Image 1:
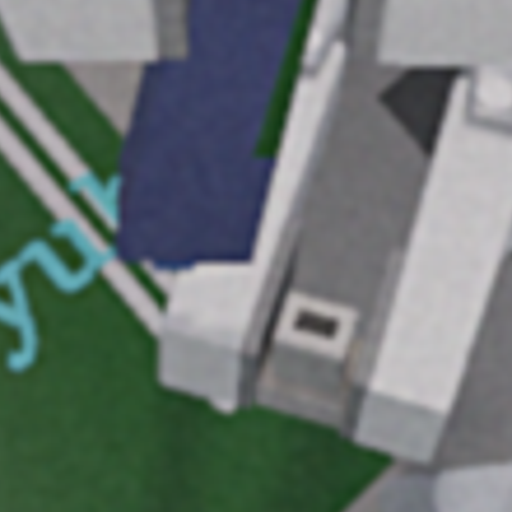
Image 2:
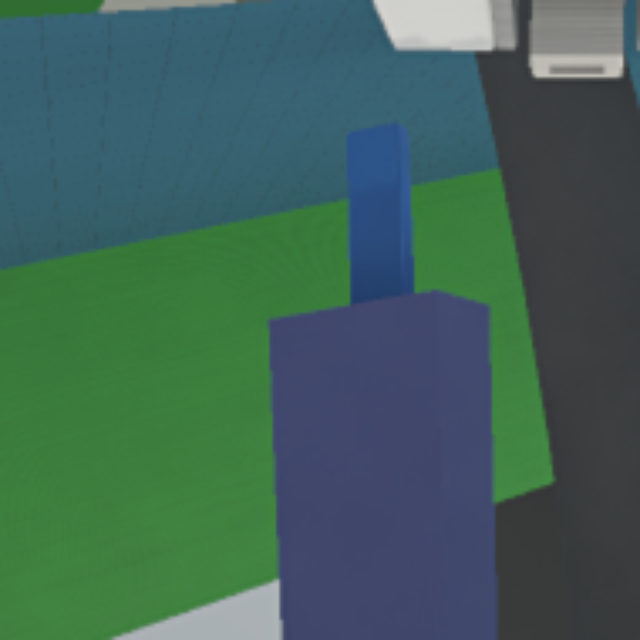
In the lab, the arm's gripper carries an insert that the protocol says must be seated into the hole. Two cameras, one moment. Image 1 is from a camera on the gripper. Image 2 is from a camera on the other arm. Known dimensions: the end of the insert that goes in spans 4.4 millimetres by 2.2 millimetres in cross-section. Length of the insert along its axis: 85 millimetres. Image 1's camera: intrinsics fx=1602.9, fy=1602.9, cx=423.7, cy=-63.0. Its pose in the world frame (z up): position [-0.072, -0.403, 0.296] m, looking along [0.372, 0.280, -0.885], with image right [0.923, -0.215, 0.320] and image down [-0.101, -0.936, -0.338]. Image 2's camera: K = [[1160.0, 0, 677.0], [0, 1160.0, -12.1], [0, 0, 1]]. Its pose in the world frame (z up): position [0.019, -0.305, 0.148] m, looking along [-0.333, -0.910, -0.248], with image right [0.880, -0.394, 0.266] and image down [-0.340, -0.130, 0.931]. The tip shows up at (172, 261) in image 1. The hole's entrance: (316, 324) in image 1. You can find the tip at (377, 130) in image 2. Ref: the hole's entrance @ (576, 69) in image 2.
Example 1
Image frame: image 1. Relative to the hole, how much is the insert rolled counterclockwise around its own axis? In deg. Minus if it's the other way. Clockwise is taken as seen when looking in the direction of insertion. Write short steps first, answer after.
Across its tip, its midline runs from (151, 261) to (194, 262)
Matched to the hole, that would run from (152, 255) to (193, 268)
So it's rolled about 18° counterclockwise
So: 18

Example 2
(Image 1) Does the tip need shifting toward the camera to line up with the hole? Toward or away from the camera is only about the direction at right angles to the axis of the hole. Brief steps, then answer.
Image 1: tip at (172, 261), hole at (316, 324)
Image 2: tip at (377, 130), hole at (576, 69)
Let g be the gap along the axis, d the offset away from image 1's camera, and s the offset to the right in image 1
s ≈ -15.0 mm
In image 1 it looks 4.5 mm out along the axis: 0.28 g + 0.95 d + 0.15 s = 4.5
In image 2 it looks 5.1 mm out along the axis: 0.96 g - 0.28 d - 0.09 s = 5.1
Solving: g = 5.5 mm, d = 5.5 mm
So: yes

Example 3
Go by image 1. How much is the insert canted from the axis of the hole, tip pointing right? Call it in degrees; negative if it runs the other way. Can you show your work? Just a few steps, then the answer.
Tip at (172, 261)
50 mm back along its center line: (226, 49)
If it were straight, that would be at (146, 53)
The difference has a component of 80.3 px right
At about 13.08 px/mm, that's 80.3 / 13.08 = 6.1 mm
Its rear end leans asin(6.1 / 50) = 7° that way, so its tip points left
So: -7

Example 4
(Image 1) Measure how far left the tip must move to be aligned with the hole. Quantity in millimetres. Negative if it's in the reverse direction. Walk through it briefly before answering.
Tip at (172, 261), hole at (316, 324)
Gap along the axis ≈ 5.5 mm
Pushed straight in, it lands at (174, 278)
Its miss has a component of 141.4 px left
Scale that way ≈ 9.46 px/mm
Offset = 141.4 / 9.46 = 14.9 mm
So: -14.9
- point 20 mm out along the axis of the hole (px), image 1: (324, 263)
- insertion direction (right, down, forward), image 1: [-0.09, 0.50, 0.86]
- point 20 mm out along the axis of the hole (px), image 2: (572, 316)
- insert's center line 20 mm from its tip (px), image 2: (385, 390)
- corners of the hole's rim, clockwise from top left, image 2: (548, 65), (605, 65), (604, 74), (548, 73)
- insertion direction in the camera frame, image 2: [-0.01, -0.93, 0.36]
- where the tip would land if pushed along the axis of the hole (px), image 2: (382, 65)
